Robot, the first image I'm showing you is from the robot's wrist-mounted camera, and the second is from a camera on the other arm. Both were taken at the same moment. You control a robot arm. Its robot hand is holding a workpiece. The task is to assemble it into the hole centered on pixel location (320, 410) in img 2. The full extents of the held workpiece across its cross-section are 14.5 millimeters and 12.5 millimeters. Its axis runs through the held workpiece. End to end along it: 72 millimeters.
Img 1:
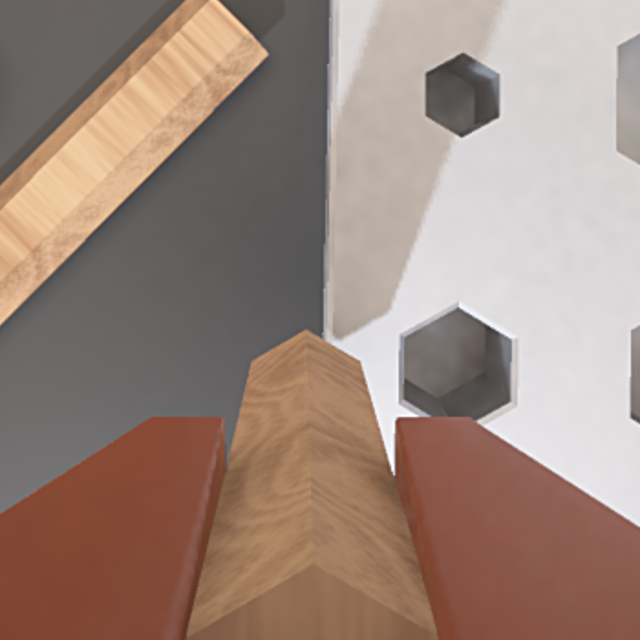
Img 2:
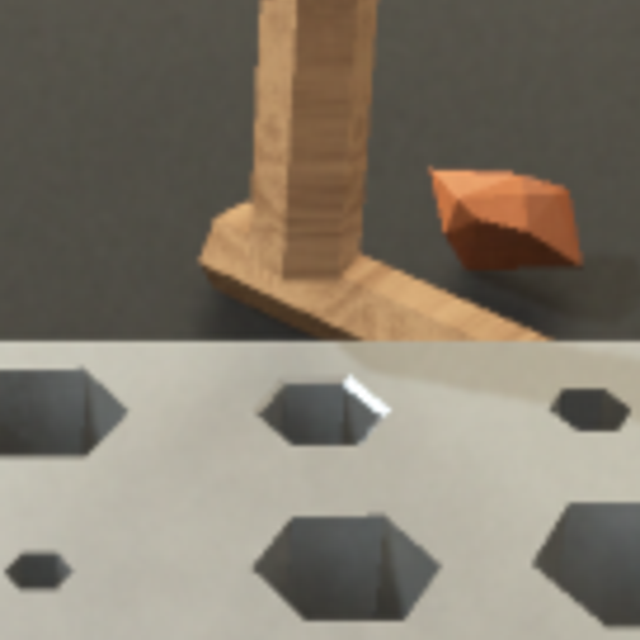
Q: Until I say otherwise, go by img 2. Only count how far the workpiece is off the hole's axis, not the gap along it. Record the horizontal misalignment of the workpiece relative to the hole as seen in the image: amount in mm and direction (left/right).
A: 3.5 mm left
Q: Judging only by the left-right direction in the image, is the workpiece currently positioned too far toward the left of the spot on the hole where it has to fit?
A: Yes
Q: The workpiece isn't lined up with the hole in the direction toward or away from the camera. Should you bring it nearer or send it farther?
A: Nearer
